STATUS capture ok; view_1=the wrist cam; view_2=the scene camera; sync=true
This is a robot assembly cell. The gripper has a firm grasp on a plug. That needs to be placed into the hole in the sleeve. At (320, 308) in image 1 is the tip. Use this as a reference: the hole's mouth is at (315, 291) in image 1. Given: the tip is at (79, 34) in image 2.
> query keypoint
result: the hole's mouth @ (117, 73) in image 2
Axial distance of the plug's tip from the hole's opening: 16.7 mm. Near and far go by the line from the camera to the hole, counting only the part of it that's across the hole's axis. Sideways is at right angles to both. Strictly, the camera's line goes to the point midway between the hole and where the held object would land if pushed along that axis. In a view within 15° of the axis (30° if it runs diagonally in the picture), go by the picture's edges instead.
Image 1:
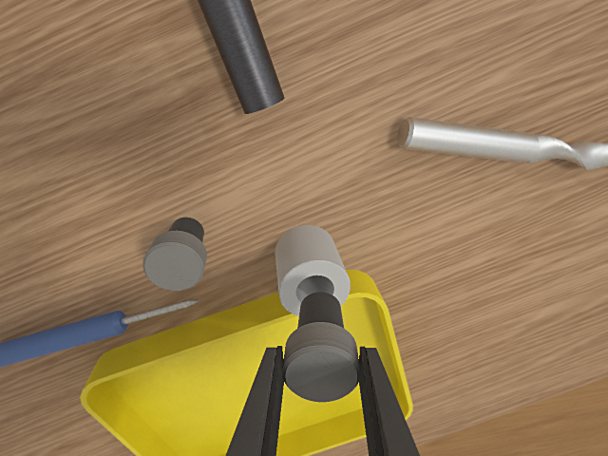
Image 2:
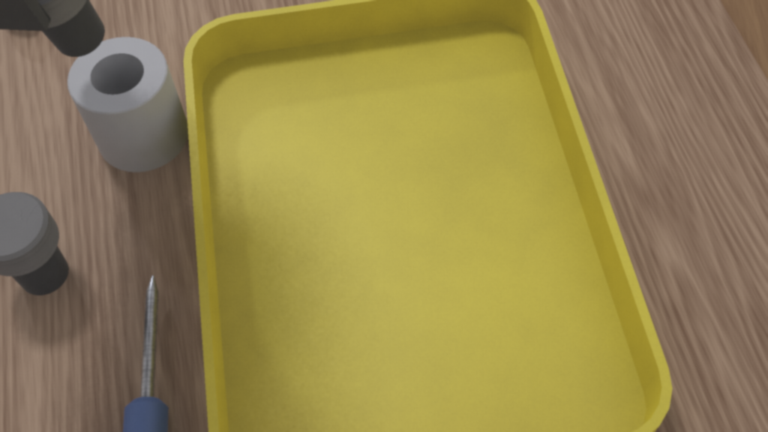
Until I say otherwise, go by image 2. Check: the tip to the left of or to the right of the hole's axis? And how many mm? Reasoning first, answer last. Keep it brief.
Tip at (79, 34), hole at (117, 73)
Gap along the axis ≈ 16.7 mm
Pushed straight in, it lands at (97, 74)
Its miss has a component of 17.9 px left
Scale that way ≈ 3.52 px/mm
Offset = 17.9 / 3.52 = 5.1 mm
Answer: Left, 5.1 mm
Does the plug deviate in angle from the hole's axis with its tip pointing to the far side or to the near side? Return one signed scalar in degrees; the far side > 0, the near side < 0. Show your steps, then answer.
Tip at (79, 34)
10 mm back along its center line: (64, 13)
If it were straight, that would be at (67, 9)
The difference has a component of 2.9 px to the near side
At about 2.69 px/mm, that's 2.9 / 2.69 = 1.1 mm
Its rear end leans asin(1.1 / 10) = 6° that way, so its tip points to the far side
Answer: 6
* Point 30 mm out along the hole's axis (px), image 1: (330, 349)
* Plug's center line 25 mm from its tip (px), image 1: (321, 366)
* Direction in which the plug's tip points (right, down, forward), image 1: [0.03, -0.42, 0.91]
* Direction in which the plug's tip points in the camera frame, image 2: [0.09, 0.37, 0.93]
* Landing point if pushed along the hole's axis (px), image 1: (313, 280)
